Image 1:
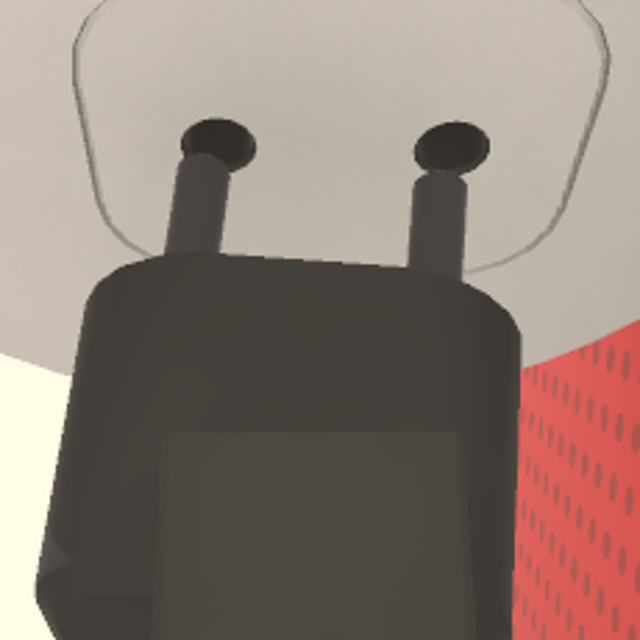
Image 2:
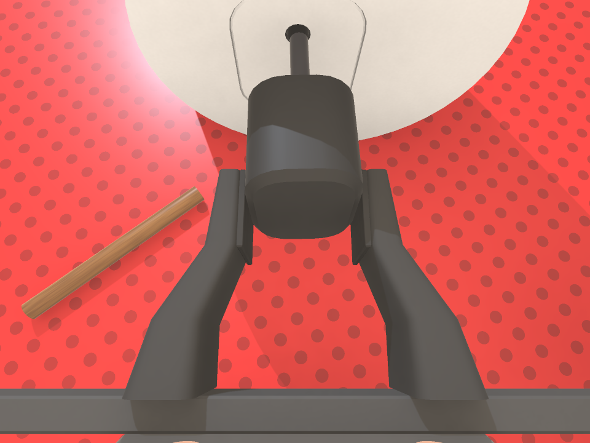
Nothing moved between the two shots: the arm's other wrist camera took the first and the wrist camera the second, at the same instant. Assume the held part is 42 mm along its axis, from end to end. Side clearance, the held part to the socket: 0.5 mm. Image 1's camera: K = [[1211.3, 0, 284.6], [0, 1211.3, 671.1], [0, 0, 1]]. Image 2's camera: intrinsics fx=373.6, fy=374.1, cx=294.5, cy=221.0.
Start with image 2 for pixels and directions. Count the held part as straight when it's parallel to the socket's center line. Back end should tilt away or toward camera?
away
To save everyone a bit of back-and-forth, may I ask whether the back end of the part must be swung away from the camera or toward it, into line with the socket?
Away
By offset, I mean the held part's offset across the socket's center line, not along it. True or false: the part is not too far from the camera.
True
